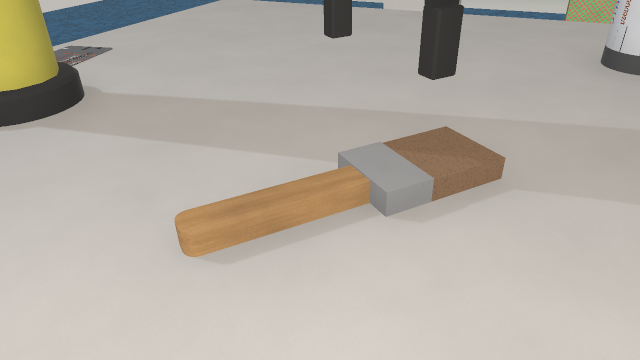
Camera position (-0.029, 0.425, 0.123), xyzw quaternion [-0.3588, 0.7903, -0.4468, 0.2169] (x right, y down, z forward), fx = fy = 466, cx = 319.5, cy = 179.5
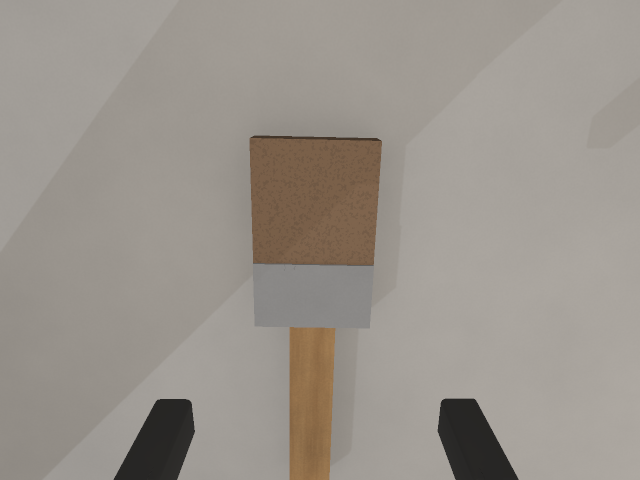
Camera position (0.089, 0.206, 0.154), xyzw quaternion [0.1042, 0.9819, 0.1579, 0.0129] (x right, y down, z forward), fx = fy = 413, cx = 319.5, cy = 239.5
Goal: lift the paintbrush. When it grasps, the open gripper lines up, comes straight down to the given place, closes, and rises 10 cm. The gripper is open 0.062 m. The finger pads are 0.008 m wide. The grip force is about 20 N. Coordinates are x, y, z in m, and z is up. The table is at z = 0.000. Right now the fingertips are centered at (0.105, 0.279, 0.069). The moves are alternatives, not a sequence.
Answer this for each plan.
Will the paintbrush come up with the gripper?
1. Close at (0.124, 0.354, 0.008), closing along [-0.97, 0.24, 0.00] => Yes.
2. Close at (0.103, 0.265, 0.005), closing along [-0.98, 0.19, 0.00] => Yes.
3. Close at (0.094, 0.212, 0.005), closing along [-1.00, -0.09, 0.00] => No.
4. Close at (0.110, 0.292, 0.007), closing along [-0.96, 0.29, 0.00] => Yes.
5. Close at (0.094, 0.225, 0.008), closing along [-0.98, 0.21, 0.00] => Yes.
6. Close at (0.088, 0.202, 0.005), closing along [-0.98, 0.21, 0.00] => No.
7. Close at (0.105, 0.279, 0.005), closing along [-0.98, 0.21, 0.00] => Yes.
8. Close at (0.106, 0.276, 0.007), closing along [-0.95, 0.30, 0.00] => Yes.
